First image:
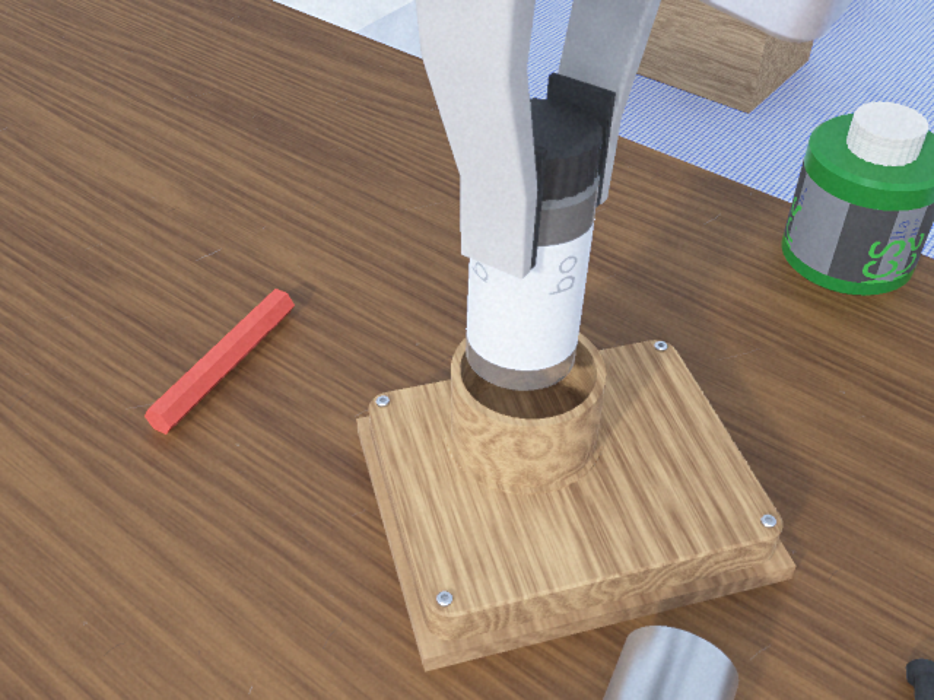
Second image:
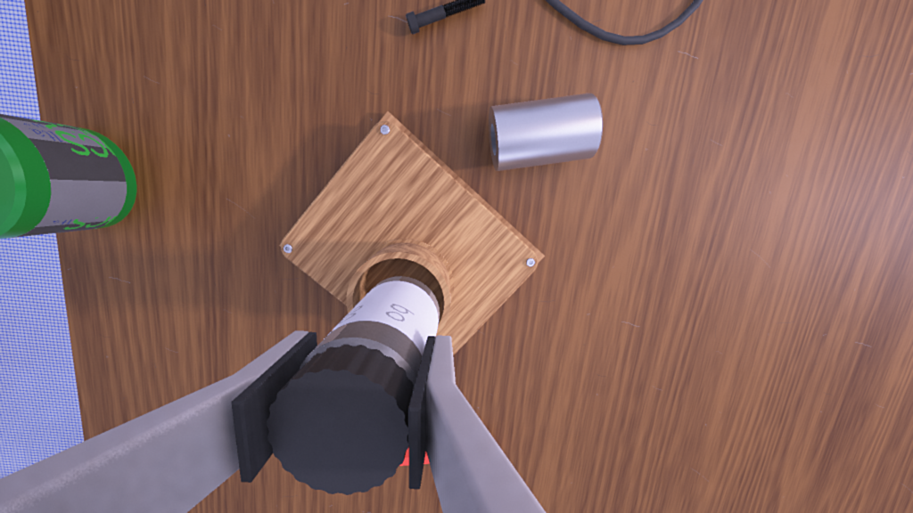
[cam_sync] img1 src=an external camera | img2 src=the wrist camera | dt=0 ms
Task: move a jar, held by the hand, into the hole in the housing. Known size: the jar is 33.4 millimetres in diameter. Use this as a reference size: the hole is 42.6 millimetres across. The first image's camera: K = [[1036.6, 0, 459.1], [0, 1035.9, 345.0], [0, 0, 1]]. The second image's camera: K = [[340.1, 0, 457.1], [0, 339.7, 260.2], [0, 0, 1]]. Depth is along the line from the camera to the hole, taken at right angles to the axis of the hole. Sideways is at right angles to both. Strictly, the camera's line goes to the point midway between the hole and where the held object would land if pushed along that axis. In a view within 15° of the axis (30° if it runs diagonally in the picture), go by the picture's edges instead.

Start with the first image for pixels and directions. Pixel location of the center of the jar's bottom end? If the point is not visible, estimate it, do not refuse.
[519, 357]

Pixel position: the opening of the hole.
[528, 368]

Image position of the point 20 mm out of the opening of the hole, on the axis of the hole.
[531, 321]

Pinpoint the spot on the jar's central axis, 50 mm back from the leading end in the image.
[532, 222]

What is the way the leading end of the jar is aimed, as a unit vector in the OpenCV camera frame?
[-0.03, 0.75, 0.66]

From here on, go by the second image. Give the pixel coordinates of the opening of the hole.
[398, 303]

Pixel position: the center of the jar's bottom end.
[402, 311]

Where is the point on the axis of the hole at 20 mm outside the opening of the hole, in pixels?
[391, 318]

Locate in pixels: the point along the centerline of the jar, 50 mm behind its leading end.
[372, 367]

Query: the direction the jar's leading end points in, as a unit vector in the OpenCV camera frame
[0.02, -0.20, 0.98]

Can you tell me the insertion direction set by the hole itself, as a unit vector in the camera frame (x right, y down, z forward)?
[-0.02, -0.20, 0.98]

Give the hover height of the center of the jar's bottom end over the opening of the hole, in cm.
0.61 cm

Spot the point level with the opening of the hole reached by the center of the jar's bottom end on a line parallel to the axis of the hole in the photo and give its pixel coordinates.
[404, 306]

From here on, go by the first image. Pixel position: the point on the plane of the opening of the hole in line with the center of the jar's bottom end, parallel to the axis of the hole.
[519, 371]

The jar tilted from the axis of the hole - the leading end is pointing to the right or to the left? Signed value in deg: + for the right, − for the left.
-1

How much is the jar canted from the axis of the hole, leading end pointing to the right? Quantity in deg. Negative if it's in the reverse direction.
-1

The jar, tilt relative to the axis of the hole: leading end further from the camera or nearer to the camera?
Nearer

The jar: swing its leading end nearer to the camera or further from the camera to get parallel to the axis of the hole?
Further

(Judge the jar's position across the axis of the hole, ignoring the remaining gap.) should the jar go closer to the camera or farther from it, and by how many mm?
farther from the camera, 1.5 mm

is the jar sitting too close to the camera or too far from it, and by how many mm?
too close to the camera, 1.5 mm
